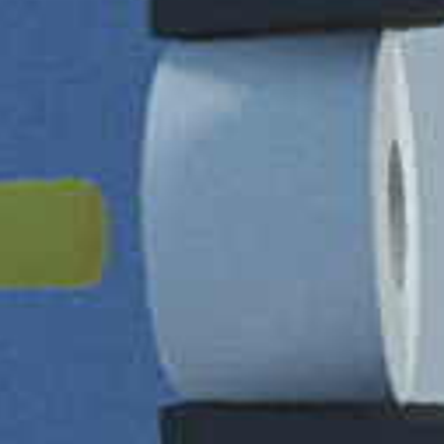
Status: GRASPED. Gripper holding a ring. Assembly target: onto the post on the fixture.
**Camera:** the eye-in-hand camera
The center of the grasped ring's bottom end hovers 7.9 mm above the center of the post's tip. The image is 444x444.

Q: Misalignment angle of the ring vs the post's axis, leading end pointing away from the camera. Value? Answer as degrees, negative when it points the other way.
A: 0

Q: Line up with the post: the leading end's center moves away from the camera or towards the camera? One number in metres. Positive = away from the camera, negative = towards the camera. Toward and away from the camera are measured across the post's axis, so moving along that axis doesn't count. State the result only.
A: 0.002

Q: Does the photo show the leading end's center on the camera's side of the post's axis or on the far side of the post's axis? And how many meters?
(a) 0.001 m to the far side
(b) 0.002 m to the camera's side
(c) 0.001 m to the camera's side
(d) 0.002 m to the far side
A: b

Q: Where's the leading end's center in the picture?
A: (183, 221)

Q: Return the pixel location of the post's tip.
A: (97, 232)

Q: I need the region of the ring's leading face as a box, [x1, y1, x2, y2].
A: [139, 44, 220, 400]

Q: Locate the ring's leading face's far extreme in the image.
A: (219, 220)

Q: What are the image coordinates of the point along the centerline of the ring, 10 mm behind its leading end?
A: (308, 217)

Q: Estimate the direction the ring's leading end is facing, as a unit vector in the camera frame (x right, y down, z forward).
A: [-0.90, 0.04, 0.43]

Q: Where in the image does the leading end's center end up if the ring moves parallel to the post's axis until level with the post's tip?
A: (90, 224)

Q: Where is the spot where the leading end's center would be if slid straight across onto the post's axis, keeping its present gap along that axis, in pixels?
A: (189, 229)
